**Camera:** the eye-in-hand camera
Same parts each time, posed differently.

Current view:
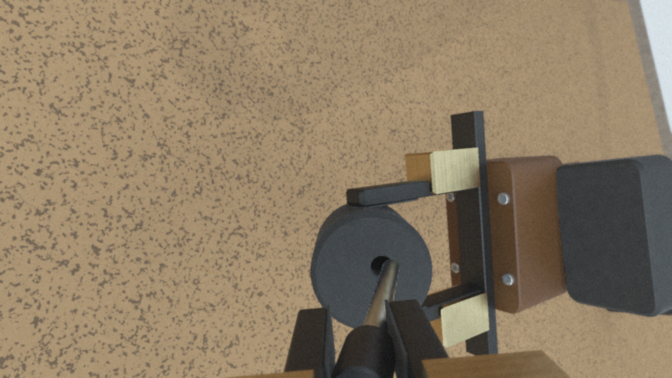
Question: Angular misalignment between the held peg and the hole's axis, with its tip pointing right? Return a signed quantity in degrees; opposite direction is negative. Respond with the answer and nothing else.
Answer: +11

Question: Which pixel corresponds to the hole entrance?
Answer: (381, 266)

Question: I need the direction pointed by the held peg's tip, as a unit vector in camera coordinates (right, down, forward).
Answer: [0.21, -0.13, 0.97]

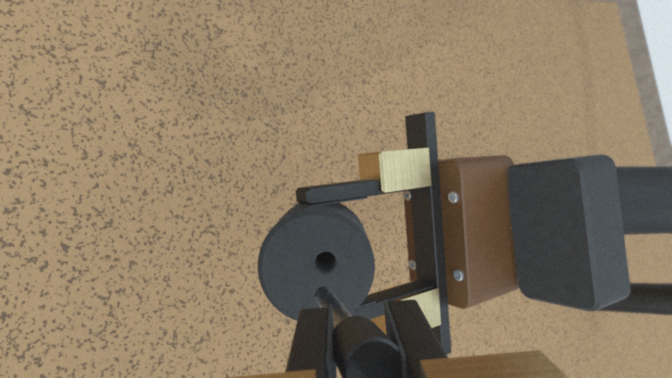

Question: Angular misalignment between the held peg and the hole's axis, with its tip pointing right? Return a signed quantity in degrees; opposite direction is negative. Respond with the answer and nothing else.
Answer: -9

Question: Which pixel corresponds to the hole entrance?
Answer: (325, 262)

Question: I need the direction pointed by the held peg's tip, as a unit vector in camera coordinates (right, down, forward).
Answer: [-0.14, 0.06, 0.99]

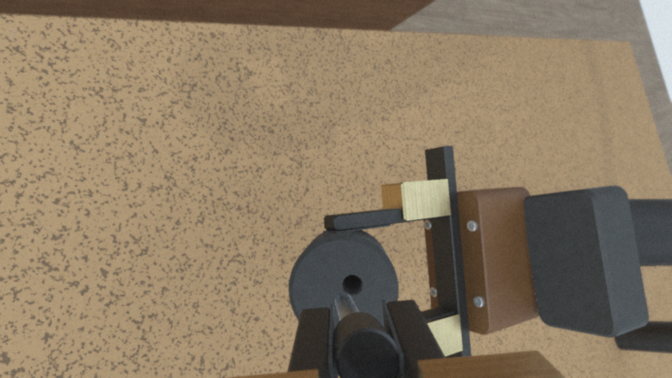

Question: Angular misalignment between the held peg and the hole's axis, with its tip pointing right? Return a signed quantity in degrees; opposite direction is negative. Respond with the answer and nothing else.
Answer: -5

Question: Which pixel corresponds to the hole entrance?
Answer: (352, 284)

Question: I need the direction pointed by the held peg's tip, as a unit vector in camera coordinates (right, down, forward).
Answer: [-0.04, 0.12, 0.99]

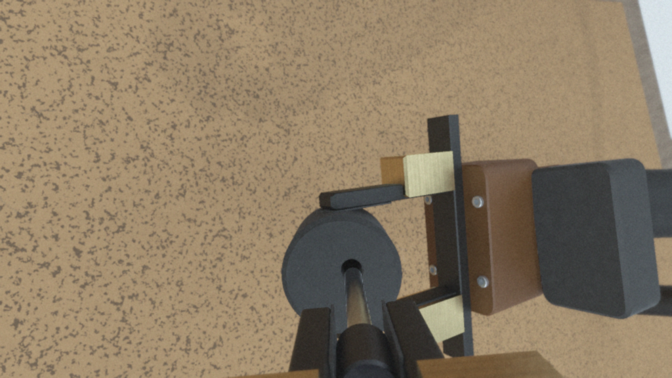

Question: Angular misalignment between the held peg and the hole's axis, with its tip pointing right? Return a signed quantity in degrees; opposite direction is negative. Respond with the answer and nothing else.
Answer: 0

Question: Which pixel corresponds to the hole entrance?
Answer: (351, 269)

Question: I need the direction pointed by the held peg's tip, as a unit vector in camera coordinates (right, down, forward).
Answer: [0.01, -0.07, 1.00]

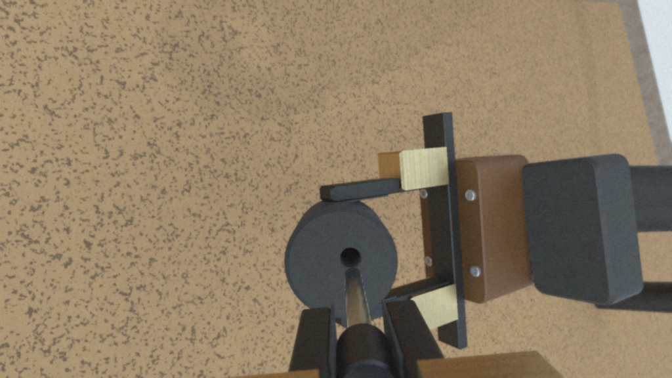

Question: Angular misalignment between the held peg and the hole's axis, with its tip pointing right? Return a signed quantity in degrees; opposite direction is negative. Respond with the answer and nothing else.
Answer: 0

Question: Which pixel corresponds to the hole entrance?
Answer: (350, 257)

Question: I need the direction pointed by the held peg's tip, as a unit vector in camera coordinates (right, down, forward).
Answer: [0.01, -0.07, 1.00]

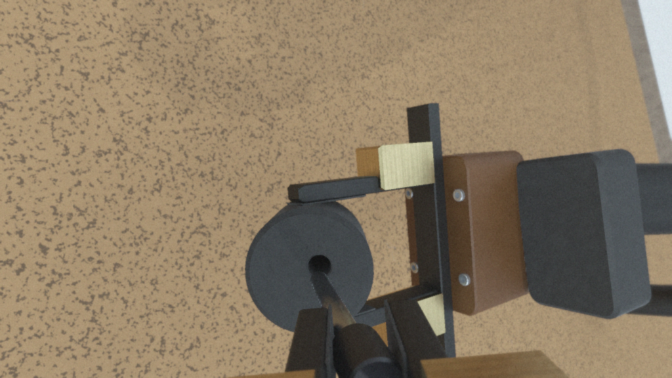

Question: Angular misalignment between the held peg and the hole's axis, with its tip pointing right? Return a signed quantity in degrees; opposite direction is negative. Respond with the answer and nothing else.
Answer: -10

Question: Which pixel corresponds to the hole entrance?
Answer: (319, 266)

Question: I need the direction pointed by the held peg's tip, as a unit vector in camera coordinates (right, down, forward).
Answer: [-0.17, -0.05, 0.98]

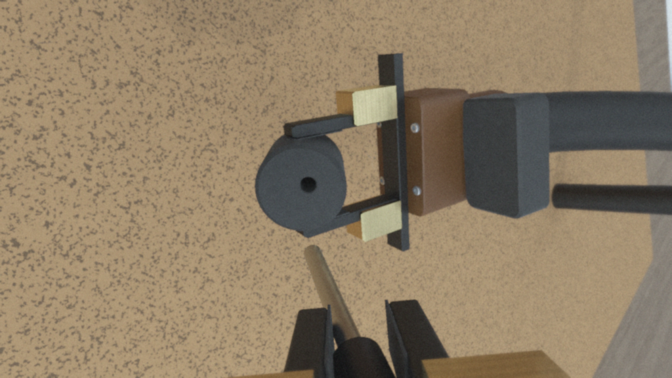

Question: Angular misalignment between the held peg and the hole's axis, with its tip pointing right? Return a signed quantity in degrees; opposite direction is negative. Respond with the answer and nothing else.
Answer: -11

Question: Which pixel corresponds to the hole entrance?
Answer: (308, 185)

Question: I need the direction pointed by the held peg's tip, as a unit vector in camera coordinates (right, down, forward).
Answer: [-0.21, -0.26, 0.94]

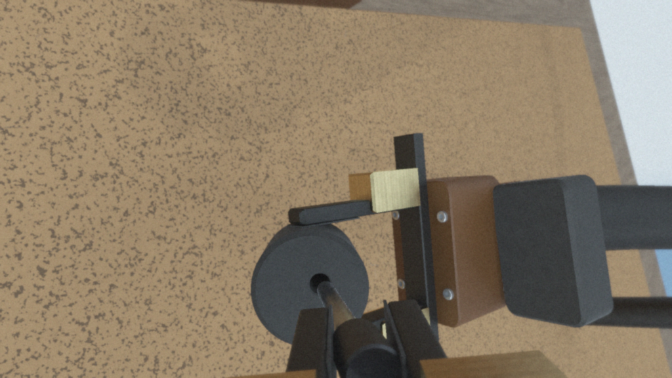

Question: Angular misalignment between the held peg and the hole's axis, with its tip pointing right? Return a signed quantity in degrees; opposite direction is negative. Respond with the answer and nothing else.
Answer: -5

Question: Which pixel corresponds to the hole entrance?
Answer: (319, 283)

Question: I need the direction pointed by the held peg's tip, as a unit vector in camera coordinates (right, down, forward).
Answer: [-0.13, 0.03, 0.99]
